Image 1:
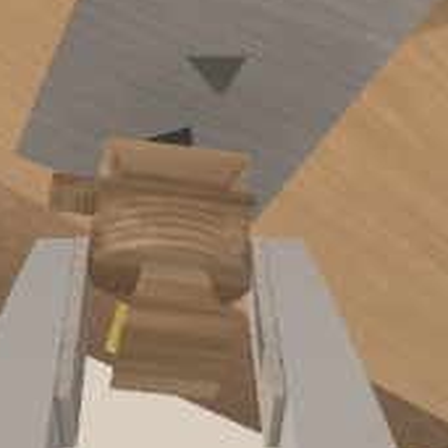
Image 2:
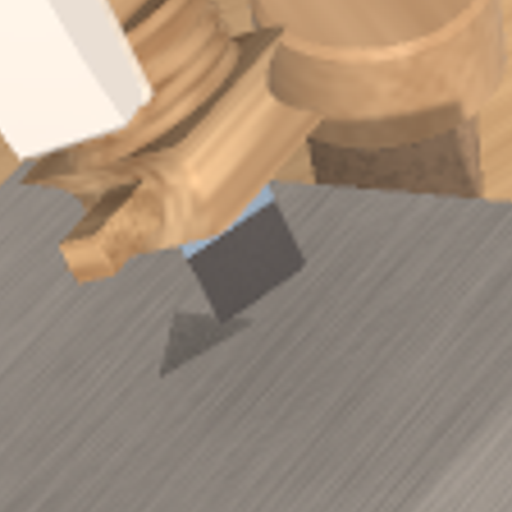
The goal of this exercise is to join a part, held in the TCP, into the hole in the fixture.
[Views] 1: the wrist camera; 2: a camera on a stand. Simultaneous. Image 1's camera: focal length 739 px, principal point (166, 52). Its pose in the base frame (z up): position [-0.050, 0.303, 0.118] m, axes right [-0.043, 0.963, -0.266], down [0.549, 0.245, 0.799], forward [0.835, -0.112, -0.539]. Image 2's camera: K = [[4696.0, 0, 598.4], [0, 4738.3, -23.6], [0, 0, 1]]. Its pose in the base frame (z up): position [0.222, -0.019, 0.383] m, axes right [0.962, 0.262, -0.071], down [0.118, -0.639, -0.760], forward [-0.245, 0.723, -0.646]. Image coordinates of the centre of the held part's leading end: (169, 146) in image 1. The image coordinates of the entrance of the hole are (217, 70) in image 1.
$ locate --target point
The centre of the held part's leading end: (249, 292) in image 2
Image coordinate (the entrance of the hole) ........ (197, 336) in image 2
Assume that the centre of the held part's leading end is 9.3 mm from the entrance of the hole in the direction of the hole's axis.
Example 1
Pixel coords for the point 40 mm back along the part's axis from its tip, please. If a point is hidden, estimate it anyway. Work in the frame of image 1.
(170, 323)
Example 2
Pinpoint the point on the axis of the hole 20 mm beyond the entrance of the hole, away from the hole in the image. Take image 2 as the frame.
(123, 182)
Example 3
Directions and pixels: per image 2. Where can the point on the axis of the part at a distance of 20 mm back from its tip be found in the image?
(163, 121)
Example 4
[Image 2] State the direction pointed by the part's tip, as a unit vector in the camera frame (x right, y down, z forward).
[0.40, 0.86, 0.30]
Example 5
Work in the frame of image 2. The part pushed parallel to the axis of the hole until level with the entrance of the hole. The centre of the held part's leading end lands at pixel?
(283, 364)
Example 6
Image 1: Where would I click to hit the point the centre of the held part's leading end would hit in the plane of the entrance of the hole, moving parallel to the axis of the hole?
(176, 112)
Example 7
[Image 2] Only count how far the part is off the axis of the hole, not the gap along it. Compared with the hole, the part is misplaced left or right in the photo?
Right
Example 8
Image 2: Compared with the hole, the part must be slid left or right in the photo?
Left
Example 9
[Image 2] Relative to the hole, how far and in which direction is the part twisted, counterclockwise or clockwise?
It's twisted 13° counterclockwise.
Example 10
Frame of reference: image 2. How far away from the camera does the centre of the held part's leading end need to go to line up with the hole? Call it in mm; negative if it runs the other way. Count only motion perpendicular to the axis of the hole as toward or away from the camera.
12.6
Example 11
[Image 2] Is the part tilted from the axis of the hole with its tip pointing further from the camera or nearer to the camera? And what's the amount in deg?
nearer, 11°
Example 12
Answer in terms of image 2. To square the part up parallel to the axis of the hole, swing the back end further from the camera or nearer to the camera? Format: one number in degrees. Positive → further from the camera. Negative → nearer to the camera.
-11
